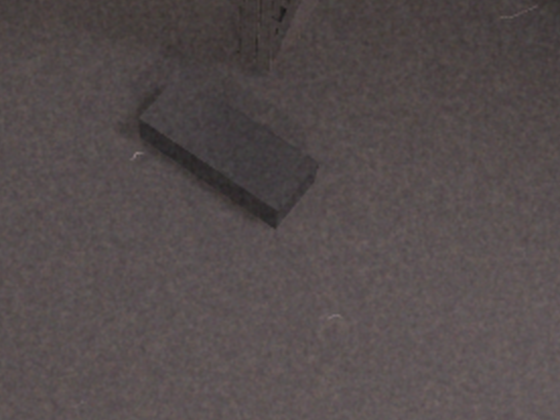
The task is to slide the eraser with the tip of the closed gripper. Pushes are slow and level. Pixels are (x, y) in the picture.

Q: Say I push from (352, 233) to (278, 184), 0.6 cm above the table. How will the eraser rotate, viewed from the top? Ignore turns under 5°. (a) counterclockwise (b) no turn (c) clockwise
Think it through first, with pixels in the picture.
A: In the picture, it goes mostly left.
The center of mass is at (227, 149).
The push's line passes through the center of mass.
Pushing left, through the center of mass, slides it with almost no turn.
Answer: b
